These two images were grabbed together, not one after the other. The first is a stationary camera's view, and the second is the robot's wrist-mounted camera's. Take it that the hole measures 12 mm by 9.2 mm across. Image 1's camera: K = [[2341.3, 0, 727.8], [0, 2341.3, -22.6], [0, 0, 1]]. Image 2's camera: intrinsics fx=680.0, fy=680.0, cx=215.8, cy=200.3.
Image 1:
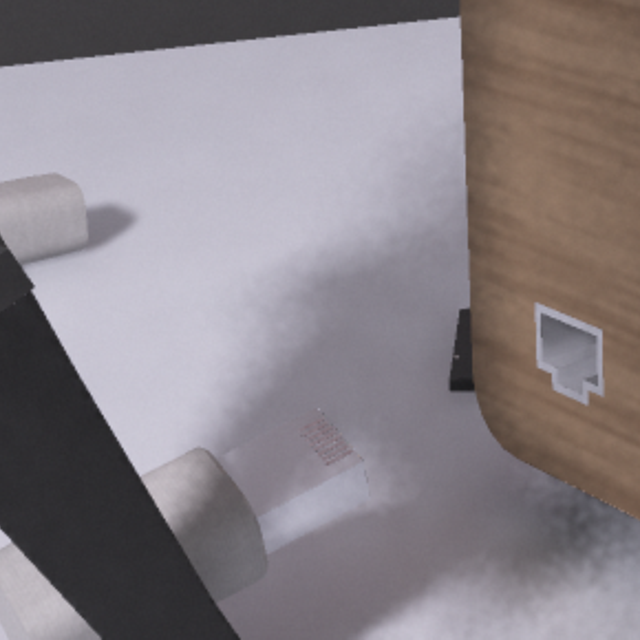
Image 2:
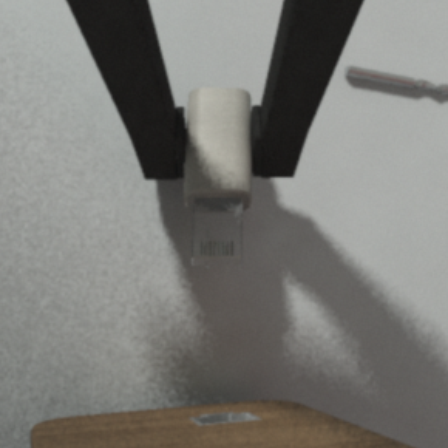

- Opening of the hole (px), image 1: (569, 348)
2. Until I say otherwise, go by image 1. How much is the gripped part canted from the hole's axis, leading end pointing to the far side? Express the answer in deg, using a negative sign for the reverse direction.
-13
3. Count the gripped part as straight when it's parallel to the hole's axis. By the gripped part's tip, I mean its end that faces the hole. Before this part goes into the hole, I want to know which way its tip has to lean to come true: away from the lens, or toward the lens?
Away from the lens
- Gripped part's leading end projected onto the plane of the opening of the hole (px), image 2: (222, 415)
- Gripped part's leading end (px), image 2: (216, 262)
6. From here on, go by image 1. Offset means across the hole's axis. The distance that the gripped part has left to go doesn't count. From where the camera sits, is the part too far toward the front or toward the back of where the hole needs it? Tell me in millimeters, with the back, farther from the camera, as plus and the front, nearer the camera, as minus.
+2.7 mm
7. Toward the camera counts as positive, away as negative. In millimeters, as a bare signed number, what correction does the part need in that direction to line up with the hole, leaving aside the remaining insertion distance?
2.7
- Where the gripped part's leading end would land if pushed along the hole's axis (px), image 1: (566, 378)
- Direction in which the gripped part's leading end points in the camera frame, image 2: [-0.02, 0.92, -0.39]
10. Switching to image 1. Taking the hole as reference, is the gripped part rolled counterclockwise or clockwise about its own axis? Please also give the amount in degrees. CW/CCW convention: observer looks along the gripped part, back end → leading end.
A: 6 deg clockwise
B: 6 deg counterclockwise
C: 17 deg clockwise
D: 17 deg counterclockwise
C
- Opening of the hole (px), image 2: (224, 418)
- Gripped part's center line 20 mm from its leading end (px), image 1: (197, 529)
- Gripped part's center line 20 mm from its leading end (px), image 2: (218, 183)
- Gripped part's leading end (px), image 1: (344, 451)
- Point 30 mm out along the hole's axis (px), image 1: (377, 409)
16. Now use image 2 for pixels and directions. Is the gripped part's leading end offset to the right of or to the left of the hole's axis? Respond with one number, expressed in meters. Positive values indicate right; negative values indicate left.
-0.0005
